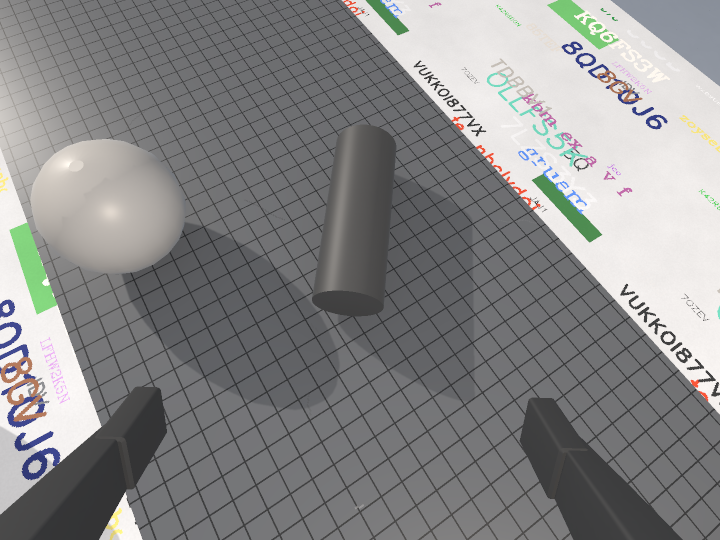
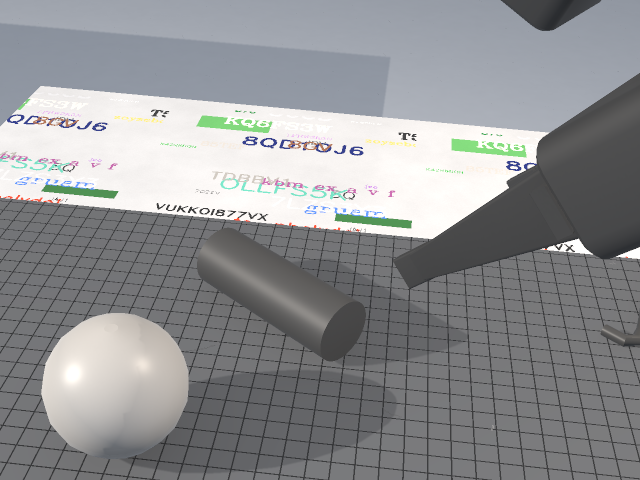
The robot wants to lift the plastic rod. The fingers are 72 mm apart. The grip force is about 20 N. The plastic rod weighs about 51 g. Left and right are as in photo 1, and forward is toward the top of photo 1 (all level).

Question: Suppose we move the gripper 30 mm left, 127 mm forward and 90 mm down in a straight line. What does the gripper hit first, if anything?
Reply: The plastic rod
